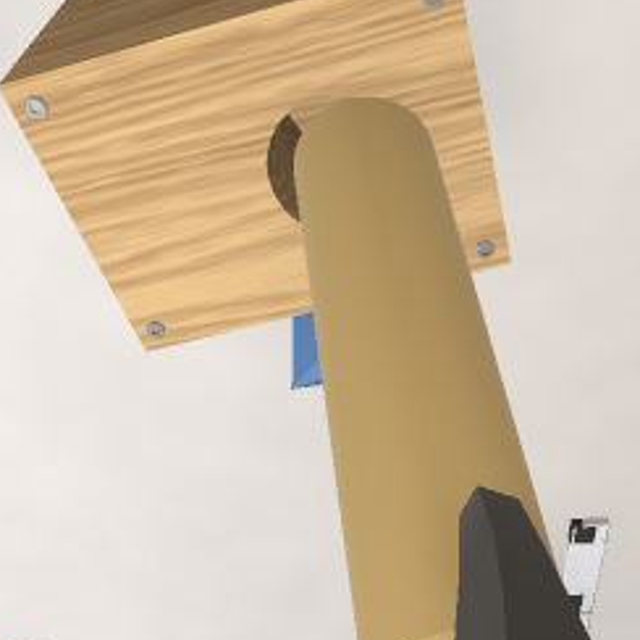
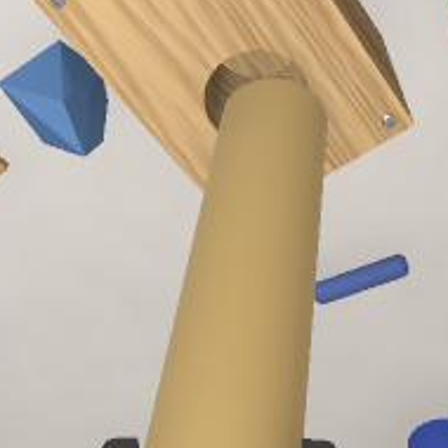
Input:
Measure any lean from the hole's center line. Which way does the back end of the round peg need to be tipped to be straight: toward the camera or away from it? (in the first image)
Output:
The back end needs to be tipped toward the camera.
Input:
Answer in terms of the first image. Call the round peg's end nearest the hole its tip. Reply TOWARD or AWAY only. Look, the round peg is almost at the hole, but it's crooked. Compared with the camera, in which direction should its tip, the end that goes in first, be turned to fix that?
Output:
AWAY
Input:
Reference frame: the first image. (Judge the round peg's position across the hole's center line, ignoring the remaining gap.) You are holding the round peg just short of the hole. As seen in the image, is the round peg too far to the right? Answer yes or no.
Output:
Yes
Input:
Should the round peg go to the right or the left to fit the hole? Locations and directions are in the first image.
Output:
It should go to the left.
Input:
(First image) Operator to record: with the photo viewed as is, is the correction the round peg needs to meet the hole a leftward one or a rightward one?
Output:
Leftward
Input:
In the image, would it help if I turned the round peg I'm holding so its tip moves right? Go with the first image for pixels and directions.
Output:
Yes
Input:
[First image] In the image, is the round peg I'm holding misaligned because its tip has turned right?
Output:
No
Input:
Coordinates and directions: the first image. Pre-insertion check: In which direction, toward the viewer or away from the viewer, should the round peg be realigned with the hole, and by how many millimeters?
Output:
Away from the viewer, 3.6 mm
